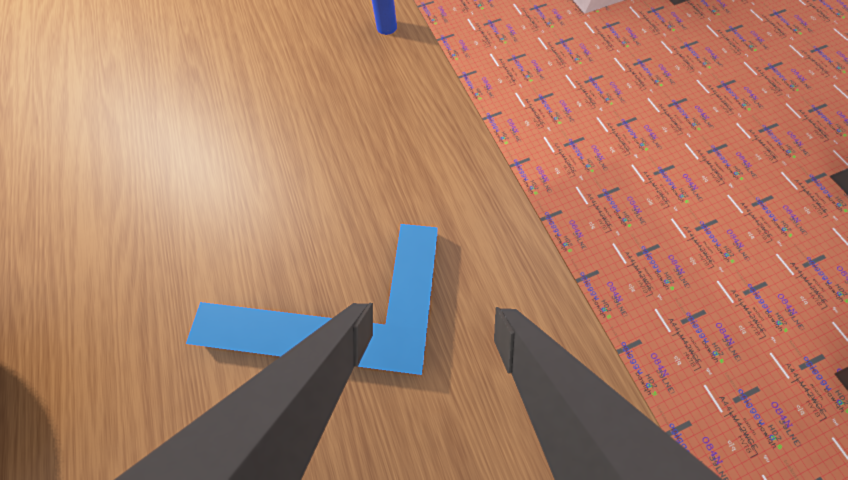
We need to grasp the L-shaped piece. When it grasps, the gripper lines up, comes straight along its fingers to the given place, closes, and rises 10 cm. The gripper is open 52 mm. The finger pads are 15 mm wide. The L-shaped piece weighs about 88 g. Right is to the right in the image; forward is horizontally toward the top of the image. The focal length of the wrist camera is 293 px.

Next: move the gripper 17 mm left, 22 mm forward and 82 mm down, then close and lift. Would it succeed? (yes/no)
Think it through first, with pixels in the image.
Open fingertips: (372, 293) and (444, 296)
Their height above the table: 10 mm
Way in: clear.
The fingers overlap it by 8 mm from their tips.
Width at the pads: 28 mm
Once gripped, the pads press on it head-on.
Weight: about 88 g
Center of mass: (343, 316)
The pads can hold that.
Answer: yes

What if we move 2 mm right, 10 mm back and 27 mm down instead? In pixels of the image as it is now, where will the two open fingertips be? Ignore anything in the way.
(386, 341) and (488, 346)

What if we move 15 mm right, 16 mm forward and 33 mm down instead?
(413, 293) and (508, 296)

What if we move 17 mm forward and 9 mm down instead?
(378, 284) and (488, 287)

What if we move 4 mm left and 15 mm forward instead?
(366, 283) and (483, 287)
